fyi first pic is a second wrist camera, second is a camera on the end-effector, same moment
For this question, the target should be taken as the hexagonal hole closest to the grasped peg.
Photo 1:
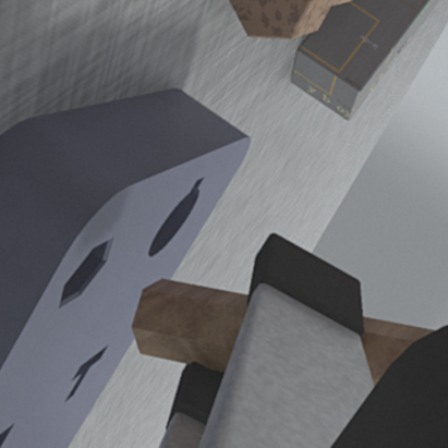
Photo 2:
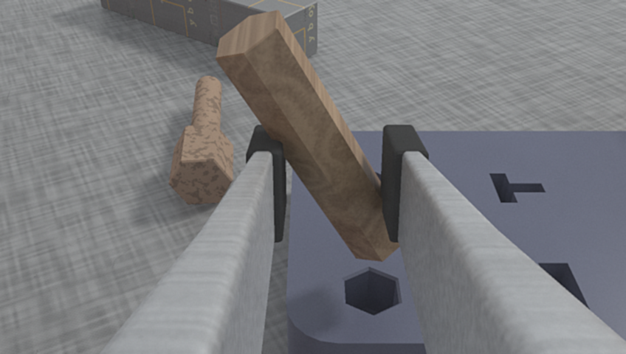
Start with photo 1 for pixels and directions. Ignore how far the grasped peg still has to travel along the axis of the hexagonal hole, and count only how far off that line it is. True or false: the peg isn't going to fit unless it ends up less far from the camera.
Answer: True
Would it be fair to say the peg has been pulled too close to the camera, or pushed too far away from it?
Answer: pushed
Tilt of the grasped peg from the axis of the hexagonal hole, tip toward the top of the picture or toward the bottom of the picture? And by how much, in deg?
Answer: 21° down
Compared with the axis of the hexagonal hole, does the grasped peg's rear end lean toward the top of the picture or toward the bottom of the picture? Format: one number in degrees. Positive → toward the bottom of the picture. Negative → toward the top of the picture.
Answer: -21
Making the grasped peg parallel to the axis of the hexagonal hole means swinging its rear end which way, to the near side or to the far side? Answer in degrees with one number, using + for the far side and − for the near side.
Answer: 18
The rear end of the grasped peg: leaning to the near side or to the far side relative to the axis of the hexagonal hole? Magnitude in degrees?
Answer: 18° to the near side
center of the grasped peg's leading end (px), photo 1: (149, 315)
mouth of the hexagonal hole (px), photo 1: (86, 272)
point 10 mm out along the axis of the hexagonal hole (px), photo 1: (131, 304)
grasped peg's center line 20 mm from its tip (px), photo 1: (252, 336)
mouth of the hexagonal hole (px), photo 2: (371, 290)
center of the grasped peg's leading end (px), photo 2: (379, 239)
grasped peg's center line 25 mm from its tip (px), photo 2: (331, 164)
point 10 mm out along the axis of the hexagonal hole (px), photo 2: (373, 259)
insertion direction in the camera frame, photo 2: [0.00, 0.80, 0.59]
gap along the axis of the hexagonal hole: 13 mm
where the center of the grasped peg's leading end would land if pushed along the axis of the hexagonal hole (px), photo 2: (376, 279)
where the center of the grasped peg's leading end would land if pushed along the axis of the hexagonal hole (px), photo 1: (92, 273)
